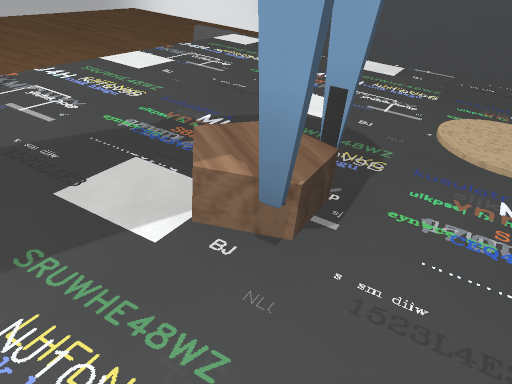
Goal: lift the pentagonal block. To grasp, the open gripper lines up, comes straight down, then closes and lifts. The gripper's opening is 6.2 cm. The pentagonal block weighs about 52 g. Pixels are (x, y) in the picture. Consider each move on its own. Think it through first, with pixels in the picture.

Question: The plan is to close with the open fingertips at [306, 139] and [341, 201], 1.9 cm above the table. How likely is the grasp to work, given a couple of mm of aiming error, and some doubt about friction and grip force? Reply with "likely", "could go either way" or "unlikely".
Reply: Way in: clear.
The fingers overlap it by 0.7 cm from their tips.
They meet a corner or a slope.
That's too steep for friction to hold.
Answer: unlikely

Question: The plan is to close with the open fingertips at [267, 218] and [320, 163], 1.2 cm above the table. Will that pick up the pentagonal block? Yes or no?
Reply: Way in: clear.
The fingers overlap it by 1.4 cm from their tips.
Width at the pads: 5.2 cm
Once gripped, the pads press on it about 20° from head-on.
Weight: about 52 g
Center of mass: [257, 172], 2.1 cm horizontally from the middle of where it's gripped
The pads can hold that.
Answer: Yes

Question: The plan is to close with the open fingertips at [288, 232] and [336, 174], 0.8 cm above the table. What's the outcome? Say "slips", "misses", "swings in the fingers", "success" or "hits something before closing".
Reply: Way in: clear.
The fingers overlap it by 1.8 cm from their tips.
Width at the pads: 4.6 cm
Once gripped, the pads press on it about 20° from head-on.
Weight: about 52 g
Center of mass: [257, 172], 2.9 cm horizontally from the middle of where it's gripped
The pads can hold that.
Answer: success
